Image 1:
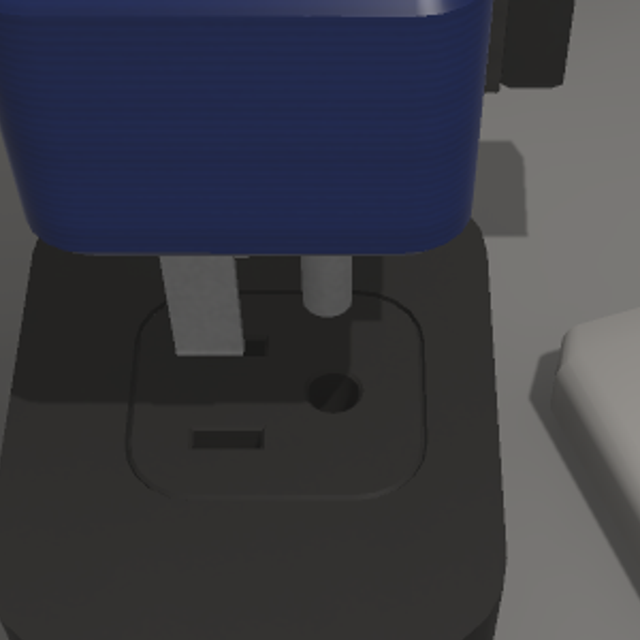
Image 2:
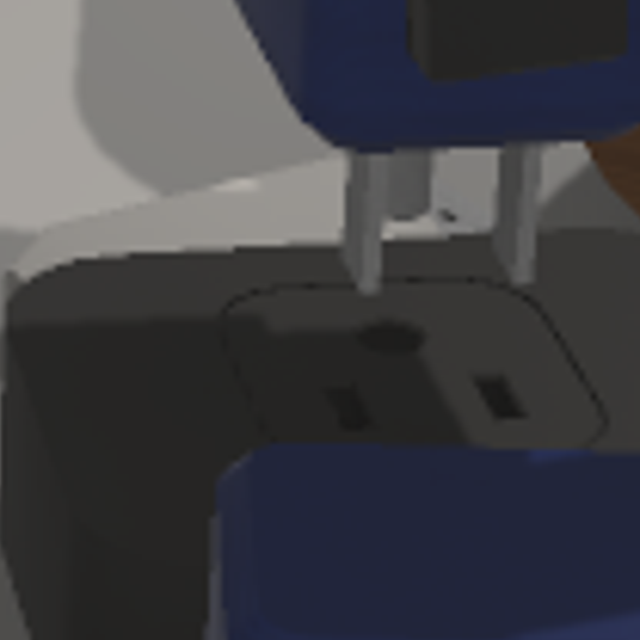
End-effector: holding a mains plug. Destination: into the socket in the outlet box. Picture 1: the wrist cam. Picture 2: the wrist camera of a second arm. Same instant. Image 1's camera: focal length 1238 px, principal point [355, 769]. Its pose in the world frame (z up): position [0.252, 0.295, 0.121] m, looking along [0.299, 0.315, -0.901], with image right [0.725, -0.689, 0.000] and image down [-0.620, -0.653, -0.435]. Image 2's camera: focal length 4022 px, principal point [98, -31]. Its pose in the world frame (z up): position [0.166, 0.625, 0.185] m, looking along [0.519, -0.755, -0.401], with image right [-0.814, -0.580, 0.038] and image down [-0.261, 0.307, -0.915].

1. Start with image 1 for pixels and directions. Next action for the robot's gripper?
It's lined up and straight, so push it straight in.
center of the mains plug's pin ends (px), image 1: [267, 302]
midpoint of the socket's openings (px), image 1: [277, 390]
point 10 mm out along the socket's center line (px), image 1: [272, 318]
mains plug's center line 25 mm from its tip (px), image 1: [246, 56]
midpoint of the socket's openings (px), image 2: [407, 369]
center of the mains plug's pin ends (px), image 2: [419, 244]
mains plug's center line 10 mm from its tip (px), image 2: [427, 134]
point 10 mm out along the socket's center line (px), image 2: [416, 263]
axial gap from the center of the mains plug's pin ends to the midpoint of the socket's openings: 12.0 mm
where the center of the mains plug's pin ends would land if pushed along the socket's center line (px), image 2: [408, 371]
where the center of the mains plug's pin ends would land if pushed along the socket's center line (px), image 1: [274, 390]
